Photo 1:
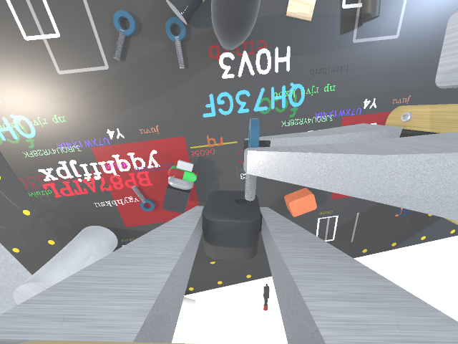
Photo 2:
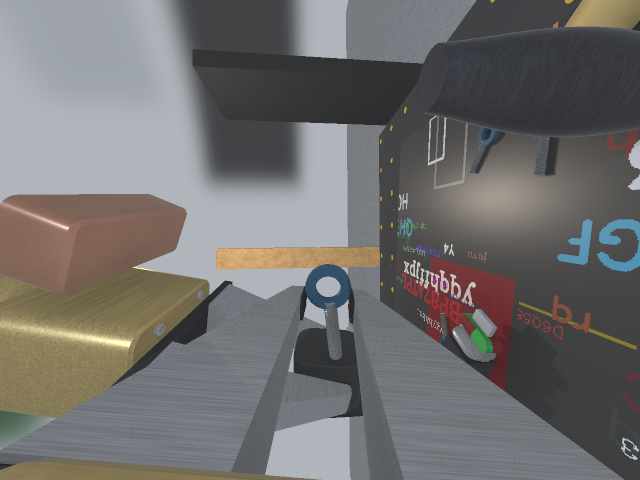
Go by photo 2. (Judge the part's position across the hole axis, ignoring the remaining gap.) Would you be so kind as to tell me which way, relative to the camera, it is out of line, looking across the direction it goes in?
Toward the camera
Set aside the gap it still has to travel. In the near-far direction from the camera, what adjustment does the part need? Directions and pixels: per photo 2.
Move it farther from the camera.
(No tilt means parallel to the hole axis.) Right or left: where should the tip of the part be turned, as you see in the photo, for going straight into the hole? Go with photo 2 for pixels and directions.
left
